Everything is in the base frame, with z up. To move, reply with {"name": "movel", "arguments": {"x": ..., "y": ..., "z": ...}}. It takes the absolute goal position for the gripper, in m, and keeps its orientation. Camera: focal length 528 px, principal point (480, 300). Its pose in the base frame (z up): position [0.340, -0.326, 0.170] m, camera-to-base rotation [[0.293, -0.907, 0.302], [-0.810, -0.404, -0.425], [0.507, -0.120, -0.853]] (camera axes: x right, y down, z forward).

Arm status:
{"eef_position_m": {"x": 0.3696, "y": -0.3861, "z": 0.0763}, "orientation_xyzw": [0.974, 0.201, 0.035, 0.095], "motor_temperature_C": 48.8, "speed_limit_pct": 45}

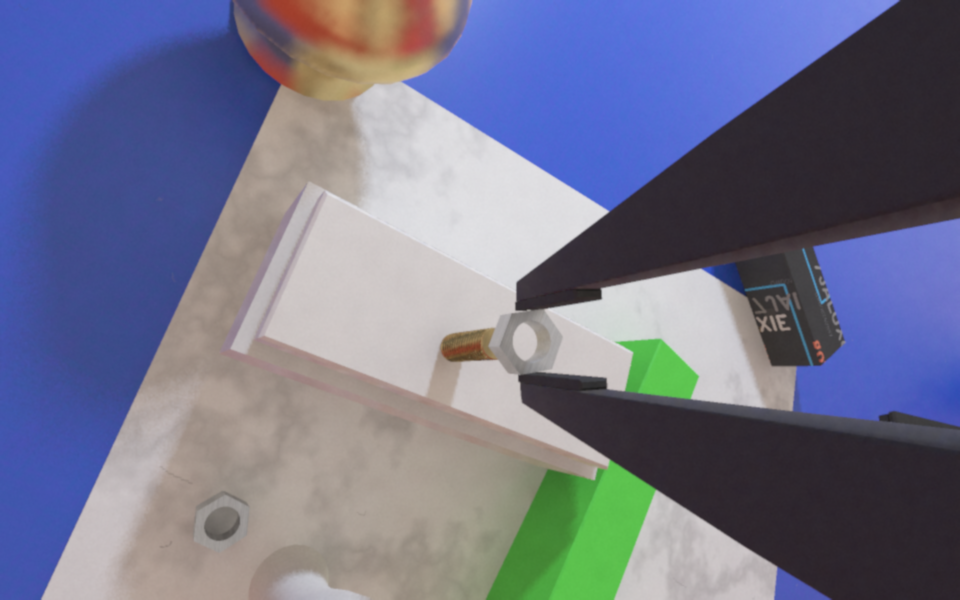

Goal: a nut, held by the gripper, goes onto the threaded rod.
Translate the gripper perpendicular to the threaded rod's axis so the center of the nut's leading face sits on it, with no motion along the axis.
{"name": "movel", "arguments": {"x": 0.3697, "y": -0.3861, "z": 0.0763}}
